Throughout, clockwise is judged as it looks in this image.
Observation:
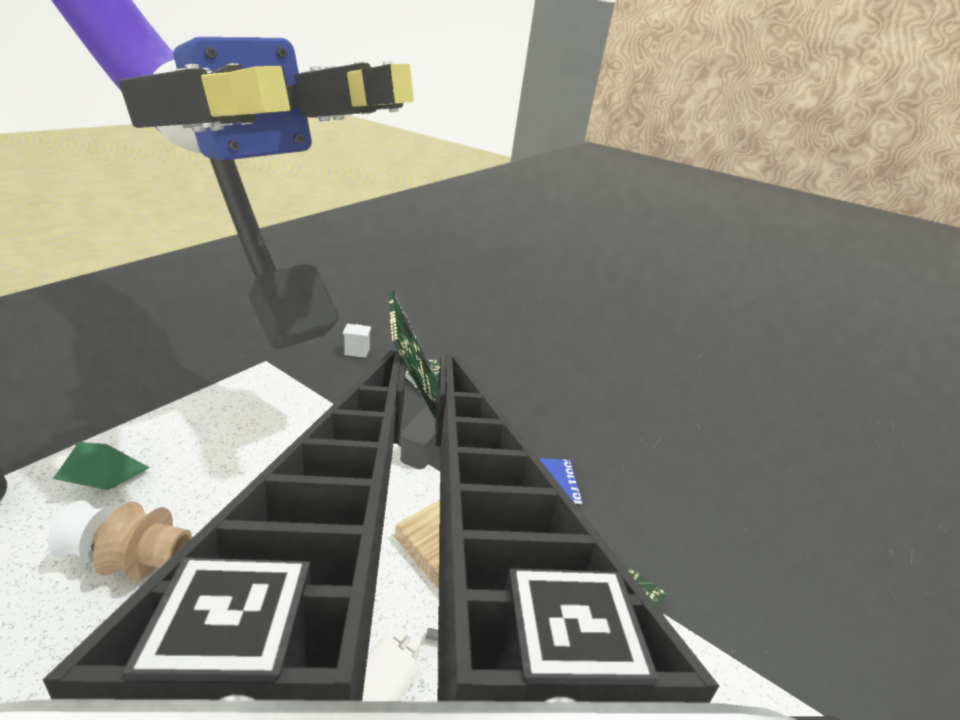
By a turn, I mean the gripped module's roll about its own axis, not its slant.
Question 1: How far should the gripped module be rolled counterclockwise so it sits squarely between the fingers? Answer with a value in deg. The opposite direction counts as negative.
-28.0

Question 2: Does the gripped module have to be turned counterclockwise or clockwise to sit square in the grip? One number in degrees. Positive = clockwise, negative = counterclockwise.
28.0
